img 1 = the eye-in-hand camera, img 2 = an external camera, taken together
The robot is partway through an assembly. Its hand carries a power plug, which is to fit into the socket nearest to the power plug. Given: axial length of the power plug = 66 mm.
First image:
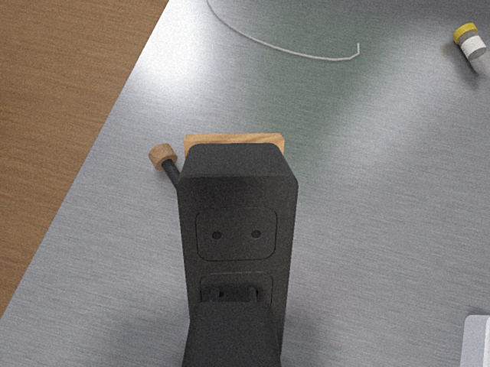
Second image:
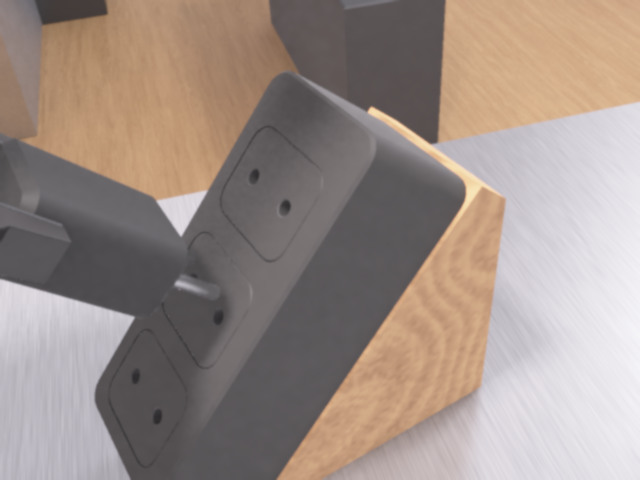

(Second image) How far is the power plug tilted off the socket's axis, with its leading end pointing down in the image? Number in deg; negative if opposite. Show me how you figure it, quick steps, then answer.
Leading end at (204, 275)
30 mm back along its center line: (120, 245)
If it were straight, that would be at (117, 254)
The difference has a component of 9.4 px up in the image
At about 3.66 px/mm, that's 9.4 / 3.66 = 2.6 mm
Its back end leans asin(2.6 / 30) = 5° that way, so its leading end points down in the image
Final answer: 5
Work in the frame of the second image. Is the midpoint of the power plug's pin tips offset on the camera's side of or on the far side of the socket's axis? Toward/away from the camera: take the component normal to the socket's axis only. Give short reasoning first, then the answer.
The second image: leading end at (204, 275), socket at (204, 298)
The first image: leading end at (233, 289), socket at (236, 294)
Let g be the gap along the axis, d the offset away from the second image's camera, and s the offset downward in the second image
s ≈ -6.6 mm
In the second image it looks 1.5 mm out along the axis: 0.8 g + 0.6 d + 0.01 s = 1.5
In the first image it looks -1.6 mm across the axis (right is positive): -0.91 d + 0.42 s = -1.6
Solving: g = 2.9 mm, d = -1.3 mm
Final answer: camera's side
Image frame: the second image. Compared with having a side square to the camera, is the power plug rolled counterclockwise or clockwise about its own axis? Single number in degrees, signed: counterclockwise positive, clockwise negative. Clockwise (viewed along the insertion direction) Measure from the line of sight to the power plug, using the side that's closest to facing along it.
-23
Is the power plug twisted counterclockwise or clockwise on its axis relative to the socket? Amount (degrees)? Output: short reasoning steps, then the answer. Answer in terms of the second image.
Across its leading end, its midline runs from (200, 281) to (207, 270)
Matched to the socket, that would run from (200, 281) to (207, 270)
So it's rolled about 0°
Final answer: 0 degrees
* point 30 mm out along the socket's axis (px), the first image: (239, 346)
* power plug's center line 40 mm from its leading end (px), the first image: (232, 362)
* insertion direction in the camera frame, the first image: [-0.06, -0.43, 0.90]
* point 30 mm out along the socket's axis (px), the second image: (118, 280)
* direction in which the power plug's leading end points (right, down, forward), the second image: [0.66, 0.30, 0.69]
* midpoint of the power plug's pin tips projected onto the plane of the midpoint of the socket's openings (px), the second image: (211, 277)
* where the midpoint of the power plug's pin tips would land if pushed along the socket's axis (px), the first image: (233, 285)
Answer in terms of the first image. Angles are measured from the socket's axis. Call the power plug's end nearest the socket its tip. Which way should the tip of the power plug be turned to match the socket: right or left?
Left
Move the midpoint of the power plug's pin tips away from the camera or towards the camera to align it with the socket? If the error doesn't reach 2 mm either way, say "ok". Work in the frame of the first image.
away
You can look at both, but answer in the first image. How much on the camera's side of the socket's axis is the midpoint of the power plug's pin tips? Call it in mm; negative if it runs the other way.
6.6
